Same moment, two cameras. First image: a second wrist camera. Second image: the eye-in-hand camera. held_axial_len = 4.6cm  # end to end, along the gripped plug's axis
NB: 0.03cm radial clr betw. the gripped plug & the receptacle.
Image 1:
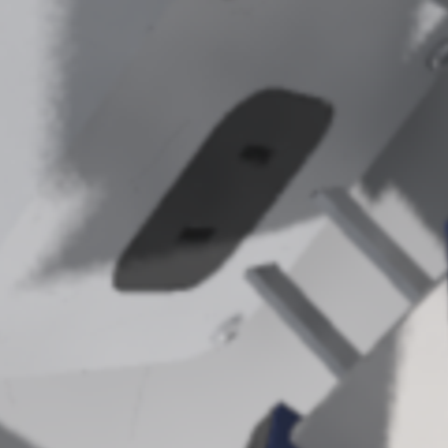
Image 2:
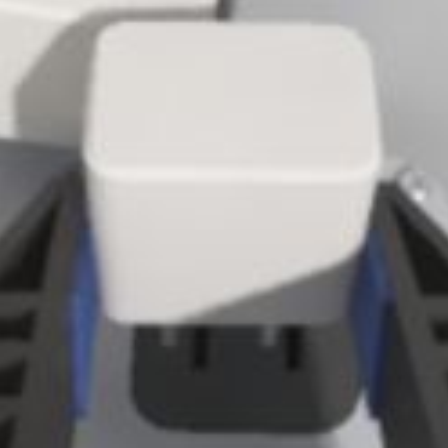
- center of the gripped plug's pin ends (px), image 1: x=290, y=229
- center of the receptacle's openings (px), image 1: x=226, y=196
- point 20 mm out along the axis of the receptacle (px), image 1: x=339, y=309
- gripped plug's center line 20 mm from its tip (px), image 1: x=410, y=355
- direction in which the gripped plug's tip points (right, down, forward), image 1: [-0.69, -0.66, 0.30]
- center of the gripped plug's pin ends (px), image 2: x=218, y=326
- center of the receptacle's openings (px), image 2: x=246, y=345
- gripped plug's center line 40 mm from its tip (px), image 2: x=229, y=129
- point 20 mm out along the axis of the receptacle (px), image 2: x=241, y=281
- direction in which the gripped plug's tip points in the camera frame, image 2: [-0.03, 0.57, 0.82]
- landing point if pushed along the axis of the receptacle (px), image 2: x=222, y=356
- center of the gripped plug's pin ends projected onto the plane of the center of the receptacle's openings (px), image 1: x=235, y=174
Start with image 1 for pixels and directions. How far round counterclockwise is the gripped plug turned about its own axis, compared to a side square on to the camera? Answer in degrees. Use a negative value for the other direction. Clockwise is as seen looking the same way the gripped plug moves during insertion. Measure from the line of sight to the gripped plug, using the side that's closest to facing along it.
22
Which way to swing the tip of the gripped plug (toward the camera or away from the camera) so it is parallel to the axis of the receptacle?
away
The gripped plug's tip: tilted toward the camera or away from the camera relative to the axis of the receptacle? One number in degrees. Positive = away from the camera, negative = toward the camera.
-8
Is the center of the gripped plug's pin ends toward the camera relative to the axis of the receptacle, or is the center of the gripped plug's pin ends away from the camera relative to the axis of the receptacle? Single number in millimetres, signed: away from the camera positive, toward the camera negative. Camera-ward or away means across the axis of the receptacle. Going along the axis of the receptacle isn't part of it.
-2.6
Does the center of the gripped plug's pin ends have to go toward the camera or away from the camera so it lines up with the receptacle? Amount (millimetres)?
away, 2.6 mm
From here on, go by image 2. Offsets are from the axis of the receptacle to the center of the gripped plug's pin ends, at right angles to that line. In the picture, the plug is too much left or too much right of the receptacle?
Too much left
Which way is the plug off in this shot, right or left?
It's off to the left.
